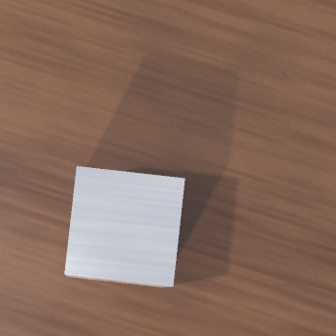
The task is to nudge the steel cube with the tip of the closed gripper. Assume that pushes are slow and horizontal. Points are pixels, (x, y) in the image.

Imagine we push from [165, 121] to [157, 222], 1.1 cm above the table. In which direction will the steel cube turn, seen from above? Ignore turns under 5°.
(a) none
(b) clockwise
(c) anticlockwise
b
